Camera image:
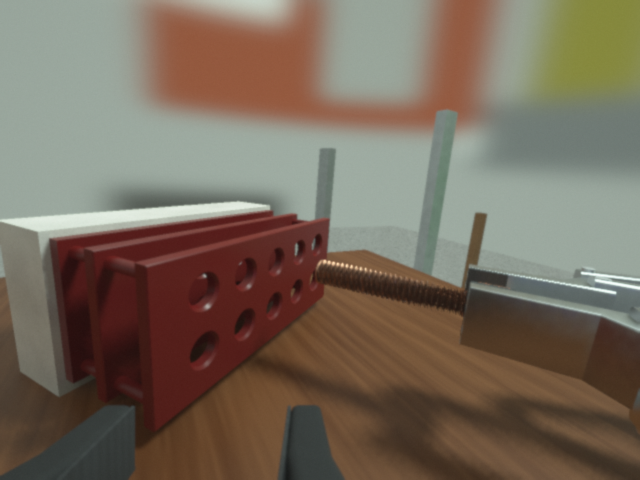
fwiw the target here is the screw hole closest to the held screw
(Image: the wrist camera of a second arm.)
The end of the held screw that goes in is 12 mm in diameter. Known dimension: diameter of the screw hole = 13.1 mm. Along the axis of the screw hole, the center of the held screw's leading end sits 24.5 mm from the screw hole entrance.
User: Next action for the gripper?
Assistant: It's lined up and straight, so guide it straight in.
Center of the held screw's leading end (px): [319, 271]
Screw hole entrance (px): [276, 261]
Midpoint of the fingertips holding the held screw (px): [464, 300]
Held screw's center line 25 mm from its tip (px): [369, 282]
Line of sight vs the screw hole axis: 59°
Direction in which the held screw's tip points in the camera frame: [-0.90, -0.16, 0.40]
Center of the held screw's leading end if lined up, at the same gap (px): [319, 271]
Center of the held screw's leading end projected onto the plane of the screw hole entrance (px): [276, 261]
